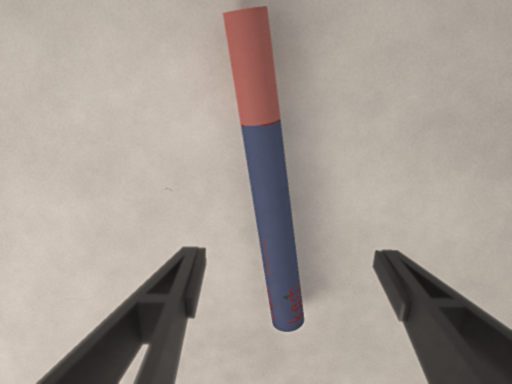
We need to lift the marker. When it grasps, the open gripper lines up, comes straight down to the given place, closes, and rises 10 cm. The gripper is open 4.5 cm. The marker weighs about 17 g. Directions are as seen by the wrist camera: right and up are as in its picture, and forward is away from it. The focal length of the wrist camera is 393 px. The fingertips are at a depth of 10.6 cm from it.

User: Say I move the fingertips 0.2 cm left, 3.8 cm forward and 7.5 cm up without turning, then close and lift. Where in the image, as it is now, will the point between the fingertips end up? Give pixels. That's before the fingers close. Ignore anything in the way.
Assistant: (276, 34)

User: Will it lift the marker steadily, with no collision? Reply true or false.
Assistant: true

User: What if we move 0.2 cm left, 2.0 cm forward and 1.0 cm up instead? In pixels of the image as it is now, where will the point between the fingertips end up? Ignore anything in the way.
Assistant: (277, 214)
